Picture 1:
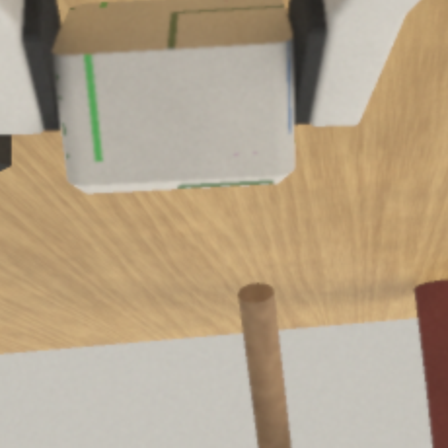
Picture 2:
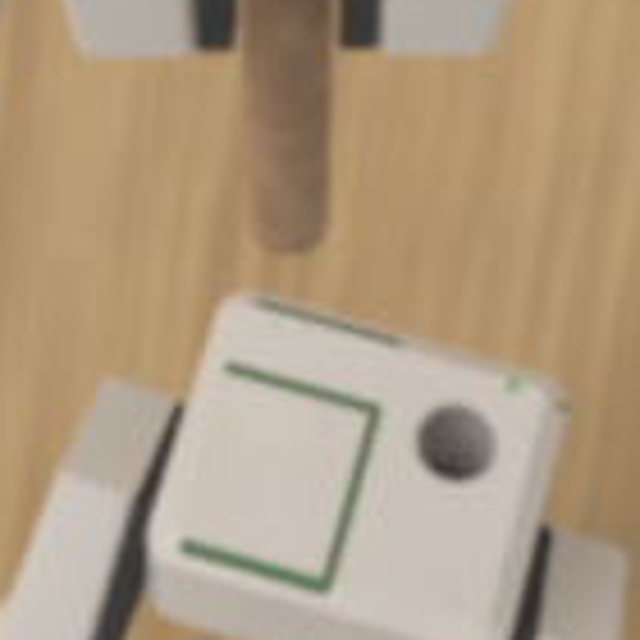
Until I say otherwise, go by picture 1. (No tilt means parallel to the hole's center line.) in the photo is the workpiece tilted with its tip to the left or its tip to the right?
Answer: left

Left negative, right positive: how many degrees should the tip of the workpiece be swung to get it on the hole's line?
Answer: 4°

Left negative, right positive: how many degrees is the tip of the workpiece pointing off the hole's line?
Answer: -4°

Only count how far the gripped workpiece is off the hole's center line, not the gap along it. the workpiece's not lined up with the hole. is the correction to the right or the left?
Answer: to the left

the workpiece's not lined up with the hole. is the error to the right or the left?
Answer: to the right

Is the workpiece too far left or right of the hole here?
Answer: right

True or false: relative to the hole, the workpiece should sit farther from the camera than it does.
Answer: False

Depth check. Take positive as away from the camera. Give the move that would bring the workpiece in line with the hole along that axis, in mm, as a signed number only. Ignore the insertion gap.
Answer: -3

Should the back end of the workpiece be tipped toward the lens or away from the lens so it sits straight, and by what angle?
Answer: Toward the lens, 2°
